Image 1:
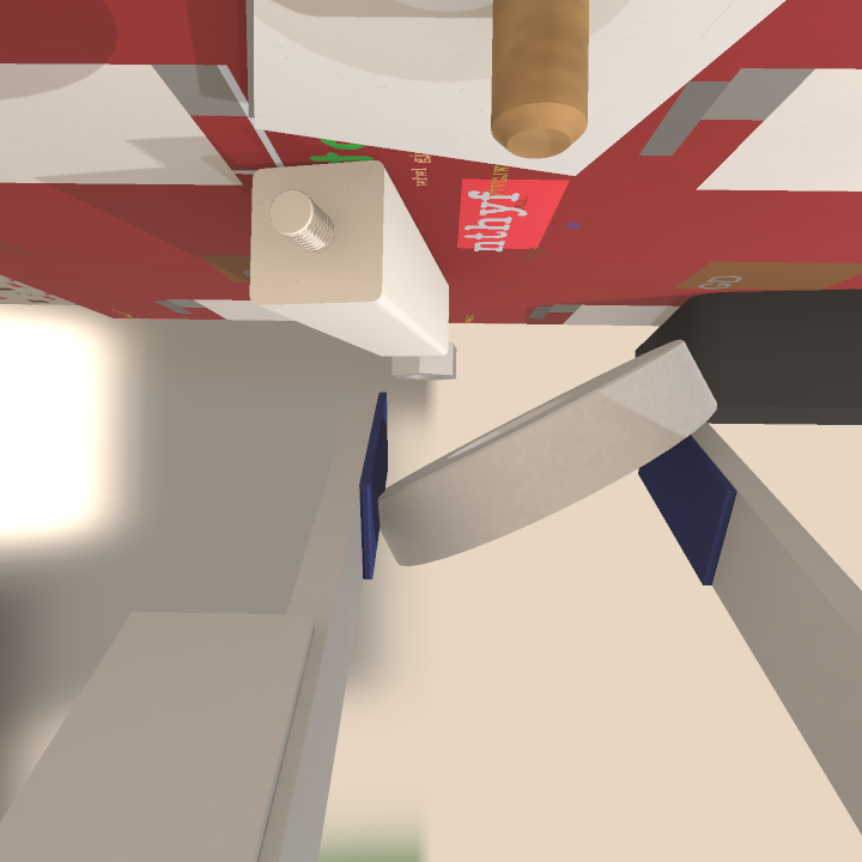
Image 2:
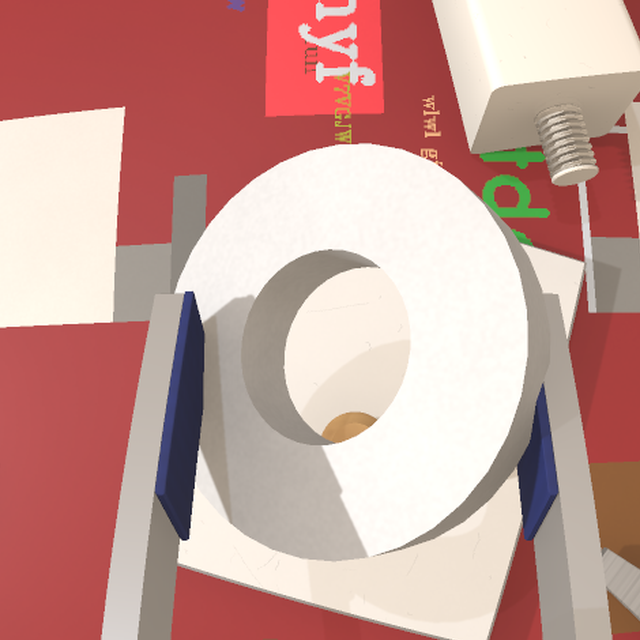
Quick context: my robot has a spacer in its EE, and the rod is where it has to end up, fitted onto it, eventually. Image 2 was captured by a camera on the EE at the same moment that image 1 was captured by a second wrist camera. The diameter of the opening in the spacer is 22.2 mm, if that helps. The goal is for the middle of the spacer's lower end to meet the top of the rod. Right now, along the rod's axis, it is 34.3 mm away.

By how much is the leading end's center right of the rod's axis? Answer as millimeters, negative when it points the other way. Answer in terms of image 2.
0.7
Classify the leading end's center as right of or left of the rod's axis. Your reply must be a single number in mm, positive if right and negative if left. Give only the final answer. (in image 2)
0.7
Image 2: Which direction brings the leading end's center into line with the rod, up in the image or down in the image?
Down
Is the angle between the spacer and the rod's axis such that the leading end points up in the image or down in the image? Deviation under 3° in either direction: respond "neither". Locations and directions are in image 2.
neither
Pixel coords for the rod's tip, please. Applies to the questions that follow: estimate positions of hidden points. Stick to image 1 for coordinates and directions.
[538, 144]
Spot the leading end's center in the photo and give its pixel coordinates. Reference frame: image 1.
[517, 421]
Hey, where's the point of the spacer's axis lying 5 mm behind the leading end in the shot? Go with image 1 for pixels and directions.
[534, 453]
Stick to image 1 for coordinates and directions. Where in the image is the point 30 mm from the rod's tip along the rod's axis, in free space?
[535, 383]
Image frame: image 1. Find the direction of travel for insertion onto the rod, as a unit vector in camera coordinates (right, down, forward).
[0.02, -1.00, 0.02]
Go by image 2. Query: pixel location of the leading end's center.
[359, 356]
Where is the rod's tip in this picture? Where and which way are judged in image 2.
[354, 446]
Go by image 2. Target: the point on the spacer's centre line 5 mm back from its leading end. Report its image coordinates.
[339, 350]
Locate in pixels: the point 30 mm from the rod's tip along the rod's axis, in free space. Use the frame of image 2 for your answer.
[354, 442]
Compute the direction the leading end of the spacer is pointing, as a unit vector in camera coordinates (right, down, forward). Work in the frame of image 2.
[0.48, 0.08, 0.87]
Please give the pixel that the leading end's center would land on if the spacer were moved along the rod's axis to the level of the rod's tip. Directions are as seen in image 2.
[358, 383]
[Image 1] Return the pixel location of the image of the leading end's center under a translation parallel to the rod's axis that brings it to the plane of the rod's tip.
[521, 179]
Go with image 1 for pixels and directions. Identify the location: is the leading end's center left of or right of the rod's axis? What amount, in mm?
2.2 mm left
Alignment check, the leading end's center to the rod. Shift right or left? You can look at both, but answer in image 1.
Right
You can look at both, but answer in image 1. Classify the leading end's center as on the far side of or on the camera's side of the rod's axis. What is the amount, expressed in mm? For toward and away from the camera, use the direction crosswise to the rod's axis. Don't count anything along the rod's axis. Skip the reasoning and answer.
10.2 mm to the far side
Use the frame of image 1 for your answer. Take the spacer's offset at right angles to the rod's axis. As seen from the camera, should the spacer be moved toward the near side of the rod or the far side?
near
